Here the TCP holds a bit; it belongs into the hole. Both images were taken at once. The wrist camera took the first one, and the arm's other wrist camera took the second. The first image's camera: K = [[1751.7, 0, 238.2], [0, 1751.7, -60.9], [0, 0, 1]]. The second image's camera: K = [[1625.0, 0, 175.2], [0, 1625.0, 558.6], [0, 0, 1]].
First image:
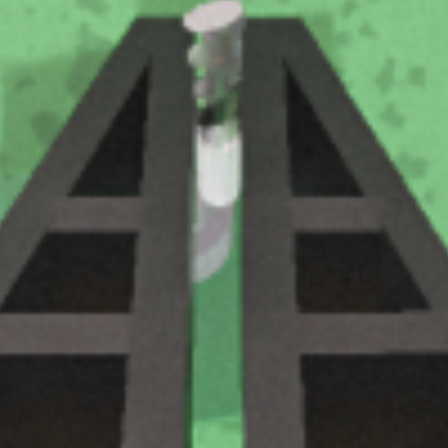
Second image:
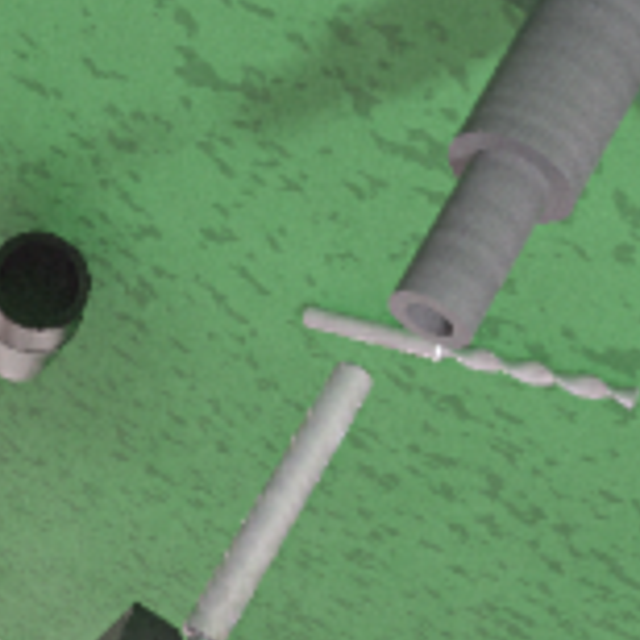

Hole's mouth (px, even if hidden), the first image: [170, 174]
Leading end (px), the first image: [219, 186]
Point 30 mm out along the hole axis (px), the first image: [157, 102]
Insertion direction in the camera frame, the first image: [0.00, 0.31, 0.95]
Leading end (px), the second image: [356, 371]
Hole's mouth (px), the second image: [429, 320]
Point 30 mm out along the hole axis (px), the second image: [251, 632]
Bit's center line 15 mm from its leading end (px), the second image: [263, 531]
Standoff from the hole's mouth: 9 mm
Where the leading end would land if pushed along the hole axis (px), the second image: [407, 282]
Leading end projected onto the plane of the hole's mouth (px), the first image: [220, 203]
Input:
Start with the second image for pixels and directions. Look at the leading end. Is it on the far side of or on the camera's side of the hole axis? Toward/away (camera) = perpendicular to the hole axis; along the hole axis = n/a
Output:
Camera's side
